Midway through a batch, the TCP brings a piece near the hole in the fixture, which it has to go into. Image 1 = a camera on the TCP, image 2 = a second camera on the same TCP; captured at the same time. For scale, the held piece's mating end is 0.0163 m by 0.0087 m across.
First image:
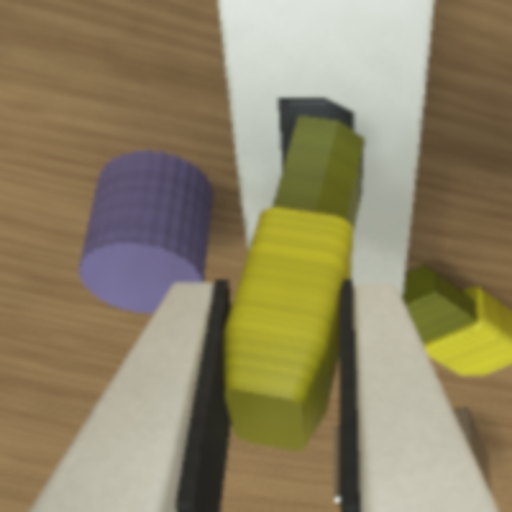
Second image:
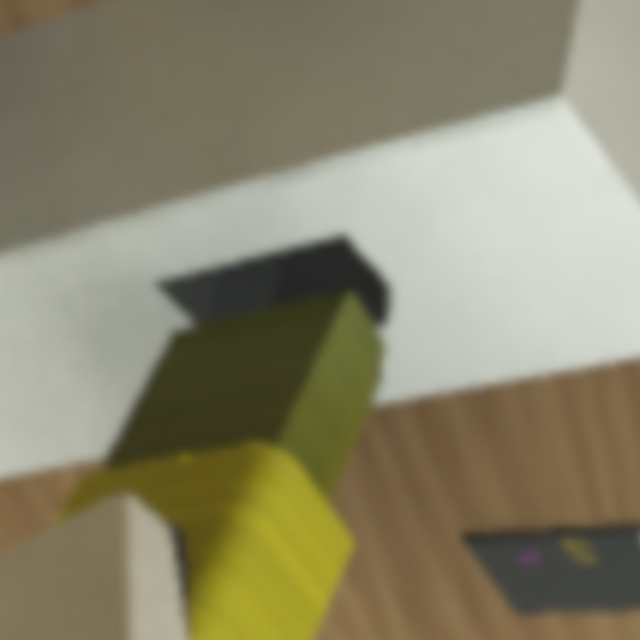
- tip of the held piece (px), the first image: (332, 160)
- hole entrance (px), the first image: (317, 142)
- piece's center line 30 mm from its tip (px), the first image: (284, 350)
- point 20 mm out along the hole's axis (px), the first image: (315, 260)
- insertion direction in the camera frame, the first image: [0.00, -0.74, 0.67]
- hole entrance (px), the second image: (284, 299)
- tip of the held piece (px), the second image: (290, 350)
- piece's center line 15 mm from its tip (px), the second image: (219, 498)
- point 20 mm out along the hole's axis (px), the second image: (219, 527)
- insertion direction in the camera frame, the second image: [0.27, -0.88, 0.39]
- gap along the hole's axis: 3.2 mm
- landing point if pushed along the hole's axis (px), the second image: (300, 316)
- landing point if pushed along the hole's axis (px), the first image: (332, 143)
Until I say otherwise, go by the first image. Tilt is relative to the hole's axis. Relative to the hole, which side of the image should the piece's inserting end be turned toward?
Left
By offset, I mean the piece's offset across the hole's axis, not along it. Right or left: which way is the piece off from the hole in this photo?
It's off to the right.
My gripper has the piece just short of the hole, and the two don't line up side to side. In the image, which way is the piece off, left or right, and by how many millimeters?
Right, 2.1 mm
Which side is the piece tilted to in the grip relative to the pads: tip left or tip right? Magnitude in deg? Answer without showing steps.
right, 11°
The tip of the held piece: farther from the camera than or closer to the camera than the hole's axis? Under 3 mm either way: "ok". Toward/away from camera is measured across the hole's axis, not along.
ok
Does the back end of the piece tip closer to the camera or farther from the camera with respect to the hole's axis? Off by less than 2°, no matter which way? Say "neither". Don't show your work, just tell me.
neither
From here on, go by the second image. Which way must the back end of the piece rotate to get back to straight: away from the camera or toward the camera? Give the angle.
Away from the camera, 7°
